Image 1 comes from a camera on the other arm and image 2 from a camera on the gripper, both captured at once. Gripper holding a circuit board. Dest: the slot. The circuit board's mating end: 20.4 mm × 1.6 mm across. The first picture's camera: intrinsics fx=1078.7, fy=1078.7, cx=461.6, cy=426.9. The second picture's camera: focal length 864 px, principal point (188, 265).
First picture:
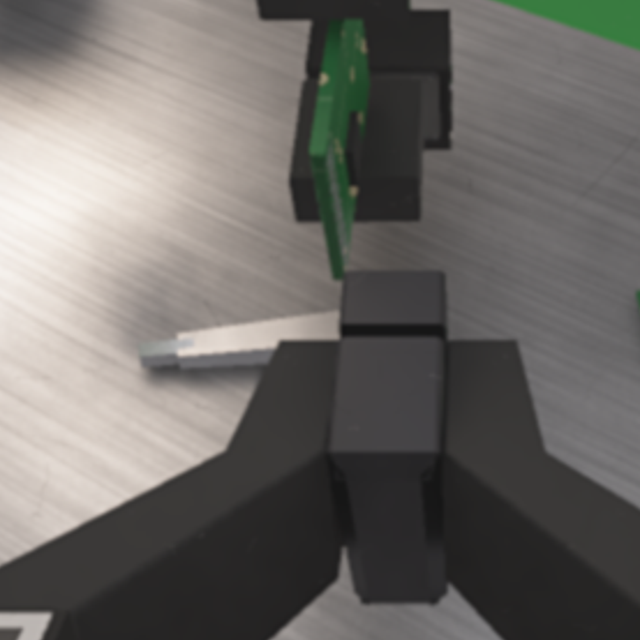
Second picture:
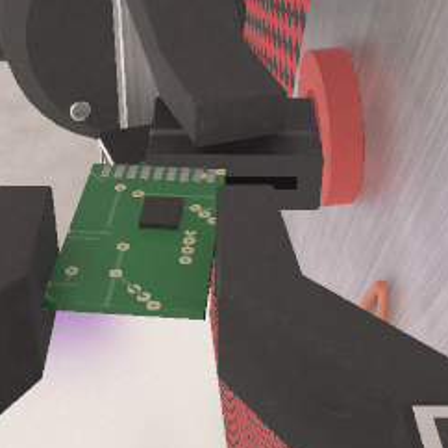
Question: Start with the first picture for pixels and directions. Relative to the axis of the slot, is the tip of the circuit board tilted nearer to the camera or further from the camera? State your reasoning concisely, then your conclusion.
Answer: Tip at (328, 222)
30 mm back along its center line: (353, 37)
If it were straight, that would be at (347, 52)
The difference has a component of 16.1 px nearer to the camera
At about 6.88 px/mm, that's 16.1 / 6.88 = 2.3 mm
Its back end leans asin(2.3 / 30) = 4° that way, so its tip points further from the camera
So: further
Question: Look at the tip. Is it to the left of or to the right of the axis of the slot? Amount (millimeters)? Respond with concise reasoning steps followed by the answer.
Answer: Tip at (328, 222), slot at (402, 360)
Gap along the axis ≈ 9.8 mm
Pushed straight in, it lands at (321, 289)
Its miss has a component of 86.1 px to the left
Scale that way ≈ 9.26 px/mm
Offset = 86.1 / 9.26 = 9.3 mm
So: left, 9.3 mm
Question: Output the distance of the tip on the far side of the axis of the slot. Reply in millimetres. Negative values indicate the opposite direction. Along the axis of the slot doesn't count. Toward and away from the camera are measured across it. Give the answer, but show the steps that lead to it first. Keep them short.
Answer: The first picture: tip at (328, 222), slot at (402, 360)
The second picture: tip at (159, 170), slot at (234, 182)
Let g be the gap along the axis, d the offset away from the first picture's camera, and s the offset to the right in the first picture
s ≈ -9.3 mm
In the first picture it looks 14.5 mm out along the axis: 0.79 g - 0.62 d - 0.03 s = 14.5
In the second picture it looks -11.5 mm across the axis (right is positive): 0.99 d + 0.1 s = -11.5
Solving: g = 9.6 mm, d = -10.7 mm
So: -10.7
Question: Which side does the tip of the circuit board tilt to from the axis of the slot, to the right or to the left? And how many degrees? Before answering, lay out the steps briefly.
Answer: Tip at (328, 222)
30 mm back along its center line: (353, 37)
If it were straight, that would be at (347, 52)
The difference has a component of 5.5 px to the right
At about 8.12 px/mm, that's 5.5 / 8.12 = 0.7 mm
Its back end leans asin(0.7 / 30) = 1° that way, so its tip points to the left
So: left, 1 degree
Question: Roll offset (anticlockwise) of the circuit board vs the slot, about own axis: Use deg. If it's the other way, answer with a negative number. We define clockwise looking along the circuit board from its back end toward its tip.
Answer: 0
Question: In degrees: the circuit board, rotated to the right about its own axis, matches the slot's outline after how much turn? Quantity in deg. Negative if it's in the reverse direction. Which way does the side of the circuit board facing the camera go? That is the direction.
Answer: 0
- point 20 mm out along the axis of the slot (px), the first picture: (408, 232)
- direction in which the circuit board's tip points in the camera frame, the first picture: [-0.04, 0.86, -0.51]
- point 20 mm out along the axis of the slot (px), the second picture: (235, 250)
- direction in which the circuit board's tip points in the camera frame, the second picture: [0.11, -0.61, 0.79]
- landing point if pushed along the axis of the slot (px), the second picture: (163, 140)
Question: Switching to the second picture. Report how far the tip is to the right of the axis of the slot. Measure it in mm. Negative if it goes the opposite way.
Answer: -12.1
